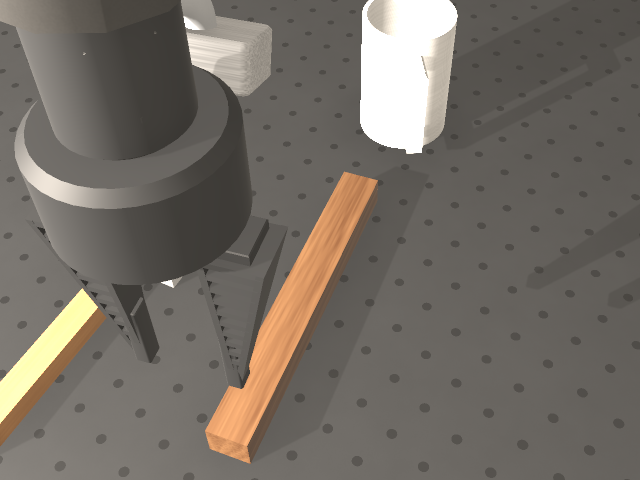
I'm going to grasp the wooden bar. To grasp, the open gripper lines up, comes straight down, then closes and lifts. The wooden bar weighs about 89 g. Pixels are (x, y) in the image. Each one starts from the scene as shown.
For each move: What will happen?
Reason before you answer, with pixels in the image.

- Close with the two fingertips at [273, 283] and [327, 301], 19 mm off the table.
Way in: clear.
The fingers overlap it by 4 mm from their tips.
Width at the pads: 27 mm
Once gripped, the pads press on it head-on.
Weight: about 89 g
Center of mass: [302, 300], 1 mm horizontally from the middle of where it's gripped
The pads can hold that.
Answer: It's held firmly, and lifts cleanly.

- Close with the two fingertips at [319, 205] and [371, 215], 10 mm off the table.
Way in: clear.
The fingers overlap it by 13 mm from their tips.
Width at the pads: 27 mm
Once gripped, the pads press on it head-on.
Weight: about 89 g
Center of mass: [302, 300], 91 mm horizontally from the middle of where it's gripped
The pads can hold that.
Answer: It's held firmly, and lifts cleanly.
